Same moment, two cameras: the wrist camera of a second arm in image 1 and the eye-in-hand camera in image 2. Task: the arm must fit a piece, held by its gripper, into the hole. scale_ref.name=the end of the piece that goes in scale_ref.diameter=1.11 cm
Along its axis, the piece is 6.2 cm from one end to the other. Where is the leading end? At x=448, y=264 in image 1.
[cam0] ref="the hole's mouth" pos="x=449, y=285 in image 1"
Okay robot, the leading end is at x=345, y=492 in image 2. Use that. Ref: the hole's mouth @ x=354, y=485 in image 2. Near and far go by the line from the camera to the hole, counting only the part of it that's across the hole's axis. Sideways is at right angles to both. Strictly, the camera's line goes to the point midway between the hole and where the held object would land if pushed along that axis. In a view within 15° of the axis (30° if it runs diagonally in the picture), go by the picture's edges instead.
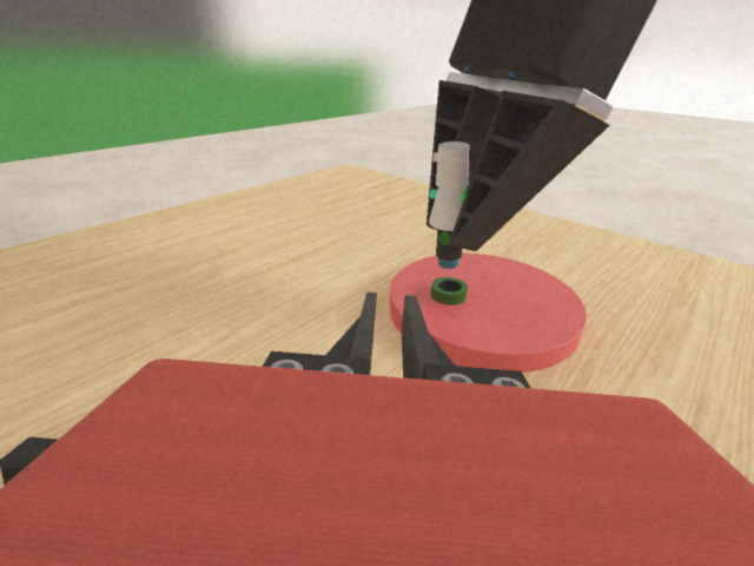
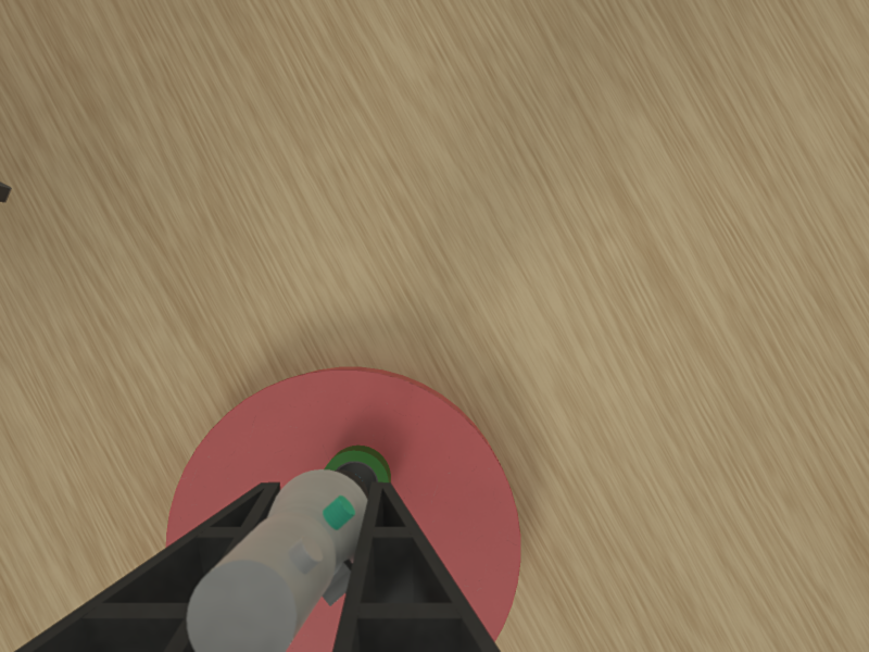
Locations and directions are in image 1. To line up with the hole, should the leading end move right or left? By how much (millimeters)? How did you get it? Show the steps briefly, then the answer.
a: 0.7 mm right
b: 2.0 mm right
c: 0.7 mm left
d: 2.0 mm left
Leading end at x=448, y=264, hole at x=449, y=285
Gap along the axis ≈ 13.4 mm
Pushed straight in, it lands at x=445, y=286
Its miss has a component of 3.7 px left
Scale that way ≈ 1.85 px/mm
Offset = 3.7 / 1.85 = 2.0 mm
Final answer: b
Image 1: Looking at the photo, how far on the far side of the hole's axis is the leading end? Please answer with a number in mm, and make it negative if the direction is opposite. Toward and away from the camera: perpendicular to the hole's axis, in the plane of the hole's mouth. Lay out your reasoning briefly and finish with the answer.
Image 1: leading end at x=448, y=264, hole at x=449, y=285
Image 2: leading end at x=345, y=492, hole at x=354, y=485
Let g be the gap along the axis, d the offset away from image 1's camera, and s the offset to the right in image 1
s ≈ -2.0 mm
In image 1 it looks 11.2 mm out along the axis: 0.87 g + 0.48 d = 11.2
In image 2 it looks -1.1 mm across the axis (right is positive): 1.0 d - 0.07 s = -1.1
Solving: g = 13.6 mm, d = -1.2 mm
Final answer: -1.2
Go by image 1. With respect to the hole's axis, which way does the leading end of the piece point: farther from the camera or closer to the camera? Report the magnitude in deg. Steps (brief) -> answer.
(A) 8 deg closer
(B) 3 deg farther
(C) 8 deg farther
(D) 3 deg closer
Leading end at x=448, y=264
50 mm back along its center line: x=452, y=171
If it were straight, that would be at x=459, y=170
The difference has a component of 1.6 px closer to the camera
At about 0.54 px/mm, that's 1.6 / 0.54 = 3.0 mm
Its back end leans asin(3.0 / 50) = 3° that way, so its leading end points farther from the camera
Final answer: B
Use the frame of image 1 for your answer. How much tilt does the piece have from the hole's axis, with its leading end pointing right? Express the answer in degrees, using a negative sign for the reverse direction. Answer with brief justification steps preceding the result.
Leading end at x=448, y=264
50 mm back along its center line: x=452, y=171
If it were straight, that would be at x=459, y=170
The difference has a component of 6.9 px left
At about 2.14 px/mm, that's 6.9 / 2.14 = 3.2 mm
Its back end leans asin(3.2 / 50) = 4° that way, so its leading end points right
Final answer: 4
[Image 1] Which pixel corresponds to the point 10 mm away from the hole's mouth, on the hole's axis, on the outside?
x=451, y=269
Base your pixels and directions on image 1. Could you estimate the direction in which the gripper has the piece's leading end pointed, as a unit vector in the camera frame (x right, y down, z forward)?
[0.05, 0.85, 0.53]
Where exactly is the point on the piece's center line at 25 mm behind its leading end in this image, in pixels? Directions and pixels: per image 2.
x=319, y=523
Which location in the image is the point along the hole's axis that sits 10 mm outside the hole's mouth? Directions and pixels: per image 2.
x=347, y=497
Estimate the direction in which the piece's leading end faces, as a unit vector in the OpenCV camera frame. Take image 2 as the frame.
[0.02, 0.11, 0.99]
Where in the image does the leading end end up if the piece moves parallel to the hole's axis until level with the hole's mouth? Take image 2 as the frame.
x=354, y=477
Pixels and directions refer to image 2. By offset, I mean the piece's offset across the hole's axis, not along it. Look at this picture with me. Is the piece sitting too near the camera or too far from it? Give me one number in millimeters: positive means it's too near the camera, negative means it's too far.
+2.1 mm
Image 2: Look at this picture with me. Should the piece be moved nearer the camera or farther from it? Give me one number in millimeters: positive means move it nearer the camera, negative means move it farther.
-2.1 mm
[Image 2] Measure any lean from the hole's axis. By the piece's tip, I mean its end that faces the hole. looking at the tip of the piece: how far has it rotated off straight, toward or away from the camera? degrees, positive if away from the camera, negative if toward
+4°
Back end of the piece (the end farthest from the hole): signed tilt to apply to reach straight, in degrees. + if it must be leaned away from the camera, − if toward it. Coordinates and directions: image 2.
4°
